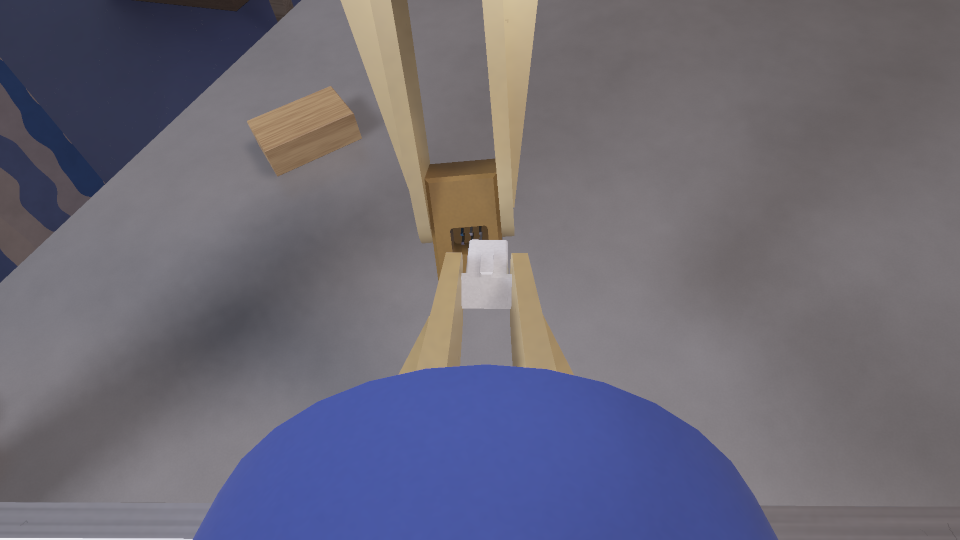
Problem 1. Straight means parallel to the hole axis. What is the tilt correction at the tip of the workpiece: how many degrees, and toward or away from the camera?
2° away from the camera

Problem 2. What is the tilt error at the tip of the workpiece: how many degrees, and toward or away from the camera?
2° toward the camera

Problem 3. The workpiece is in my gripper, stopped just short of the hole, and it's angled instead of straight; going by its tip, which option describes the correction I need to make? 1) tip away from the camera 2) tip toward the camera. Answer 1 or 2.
1

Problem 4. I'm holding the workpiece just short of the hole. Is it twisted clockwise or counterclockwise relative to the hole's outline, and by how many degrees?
Clockwise, 5 degrees.

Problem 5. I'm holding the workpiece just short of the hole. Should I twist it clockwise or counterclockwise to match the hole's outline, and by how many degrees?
Counterclockwise, 5 degrees.

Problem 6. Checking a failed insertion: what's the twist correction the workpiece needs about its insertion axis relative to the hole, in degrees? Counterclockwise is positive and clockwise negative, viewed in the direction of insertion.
5°

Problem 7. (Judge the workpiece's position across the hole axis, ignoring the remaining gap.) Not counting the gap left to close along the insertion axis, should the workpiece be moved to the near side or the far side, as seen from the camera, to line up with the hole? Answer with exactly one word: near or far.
far

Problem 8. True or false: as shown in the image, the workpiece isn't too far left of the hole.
True
